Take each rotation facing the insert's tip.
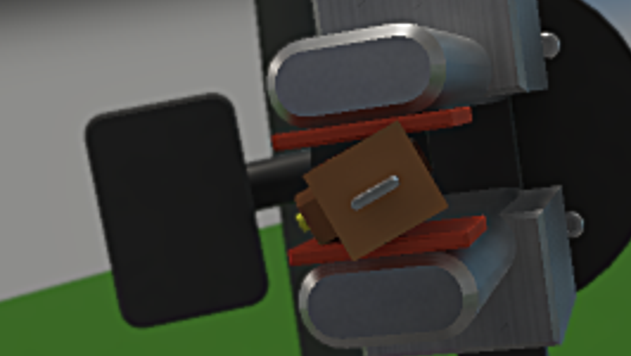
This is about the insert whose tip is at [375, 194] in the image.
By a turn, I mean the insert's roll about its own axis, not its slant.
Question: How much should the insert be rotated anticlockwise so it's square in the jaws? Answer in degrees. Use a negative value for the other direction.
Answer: -22

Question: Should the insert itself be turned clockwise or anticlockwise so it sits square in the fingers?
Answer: Clockwise
